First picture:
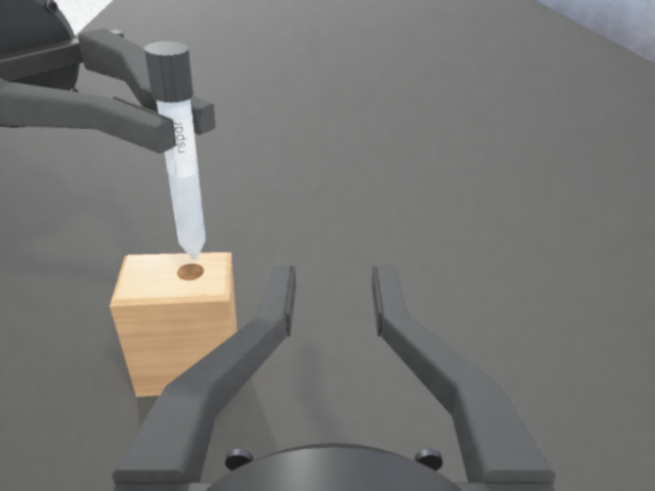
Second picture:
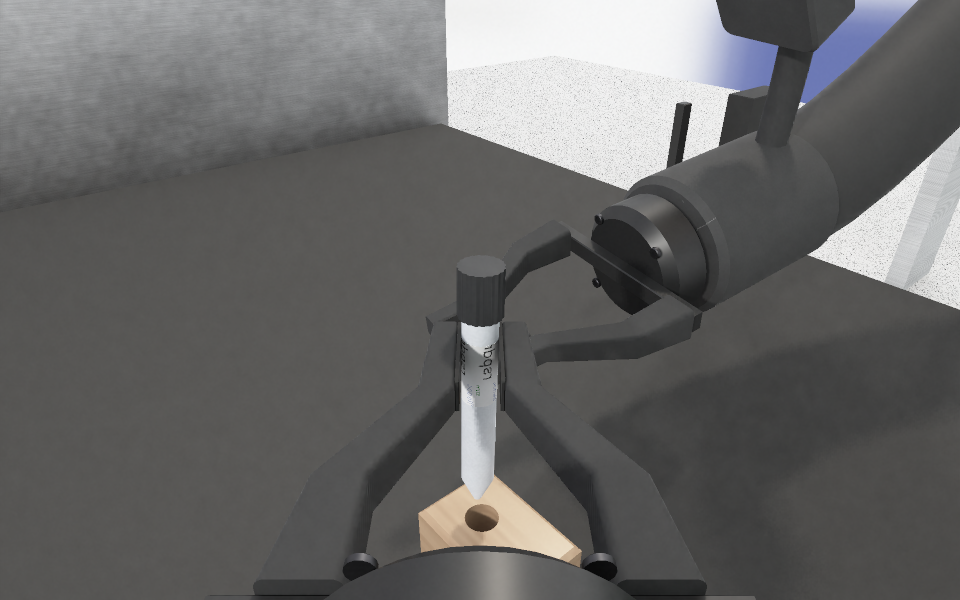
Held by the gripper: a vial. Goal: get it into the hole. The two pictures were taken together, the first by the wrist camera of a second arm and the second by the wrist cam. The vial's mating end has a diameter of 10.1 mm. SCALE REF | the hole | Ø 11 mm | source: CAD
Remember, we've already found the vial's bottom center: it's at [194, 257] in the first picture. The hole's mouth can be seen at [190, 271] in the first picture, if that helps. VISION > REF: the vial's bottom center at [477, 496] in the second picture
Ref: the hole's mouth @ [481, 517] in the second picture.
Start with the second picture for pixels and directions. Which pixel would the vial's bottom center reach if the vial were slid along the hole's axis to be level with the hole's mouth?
[477, 512]

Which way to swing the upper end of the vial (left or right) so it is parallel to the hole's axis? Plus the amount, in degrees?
Left, 1°

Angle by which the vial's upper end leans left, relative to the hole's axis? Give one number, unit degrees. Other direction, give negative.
-1

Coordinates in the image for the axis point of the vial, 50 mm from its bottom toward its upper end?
[479, 367]

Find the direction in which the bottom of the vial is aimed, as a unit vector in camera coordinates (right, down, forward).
[-0.01, 0.87, 0.49]

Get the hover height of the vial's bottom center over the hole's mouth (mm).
7.6 mm

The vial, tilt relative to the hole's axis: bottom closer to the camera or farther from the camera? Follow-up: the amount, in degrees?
Closer, 1°

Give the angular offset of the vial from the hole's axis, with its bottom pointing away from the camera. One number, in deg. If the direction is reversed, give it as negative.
-1

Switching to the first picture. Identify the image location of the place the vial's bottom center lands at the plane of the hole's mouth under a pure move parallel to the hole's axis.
[196, 271]

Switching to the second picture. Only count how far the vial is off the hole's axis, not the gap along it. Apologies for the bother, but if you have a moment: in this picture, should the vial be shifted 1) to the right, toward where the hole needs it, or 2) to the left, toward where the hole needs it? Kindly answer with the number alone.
1

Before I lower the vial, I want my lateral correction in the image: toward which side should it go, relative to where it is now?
The right.

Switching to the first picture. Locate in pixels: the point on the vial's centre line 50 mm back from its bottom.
[179, 144]

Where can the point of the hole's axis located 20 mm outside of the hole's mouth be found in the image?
[184, 232]

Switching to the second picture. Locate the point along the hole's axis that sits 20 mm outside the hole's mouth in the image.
[481, 472]

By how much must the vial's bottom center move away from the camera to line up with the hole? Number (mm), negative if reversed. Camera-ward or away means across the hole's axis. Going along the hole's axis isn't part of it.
-1.9
